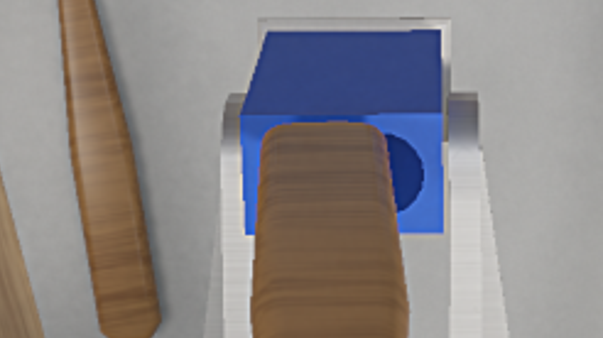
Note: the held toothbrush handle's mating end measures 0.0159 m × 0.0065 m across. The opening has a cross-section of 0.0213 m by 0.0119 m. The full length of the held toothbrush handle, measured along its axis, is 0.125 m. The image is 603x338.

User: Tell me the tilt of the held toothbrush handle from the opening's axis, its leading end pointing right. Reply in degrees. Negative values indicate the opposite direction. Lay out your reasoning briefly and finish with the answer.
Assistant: Leading end at (323,136)
50 mm back along its center line: (330,316)
If it were straight, that would be at (290,320)
The difference has a component of 38.2 px right
At about 10.1 px/mm, that's 38.2 / 10.1 = 3.8 mm
Its back end leans asin(3.8 / 50) = 4° that way, so its leading end points left
Answer: -4

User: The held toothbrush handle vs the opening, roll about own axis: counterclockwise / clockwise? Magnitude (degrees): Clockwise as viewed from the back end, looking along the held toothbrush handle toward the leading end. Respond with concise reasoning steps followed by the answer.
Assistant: Across its leading end, its midline runs from (286,136) to (360,135)
Matched to the opening, that would run from (286,137) to (360,134)
So it's rolled about 2° clockwise
Answer: Clockwise, 2°

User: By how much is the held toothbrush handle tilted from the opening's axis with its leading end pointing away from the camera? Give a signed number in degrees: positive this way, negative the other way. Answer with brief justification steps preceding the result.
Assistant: Leading end at (323,136)
50 mm back along its center line: (330,316)
If it were straight, that would be at (290,320)
The difference has a component of 9.5 px toward the camera
At about 9.11 px/mm, that's 9.5 / 9.11 = 1.0 mm
Its back end leans asin(1.0 / 50) = 1° that way, so its leading end points away from the camera
Answer: 1

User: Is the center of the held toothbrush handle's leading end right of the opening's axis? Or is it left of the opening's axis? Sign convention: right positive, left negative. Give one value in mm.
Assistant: -3.2

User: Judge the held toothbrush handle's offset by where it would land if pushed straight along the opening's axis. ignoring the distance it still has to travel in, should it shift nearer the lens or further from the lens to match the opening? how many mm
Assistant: further from the lens, 5.8 mm

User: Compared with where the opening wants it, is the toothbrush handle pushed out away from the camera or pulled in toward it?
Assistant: Pulled in
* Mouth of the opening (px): (342,175)
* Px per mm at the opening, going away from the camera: 7.1
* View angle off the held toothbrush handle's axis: 21°
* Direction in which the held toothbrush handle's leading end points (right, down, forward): [-0.08, -0.27, 0.96]
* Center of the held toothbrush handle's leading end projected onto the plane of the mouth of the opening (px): (324,130)
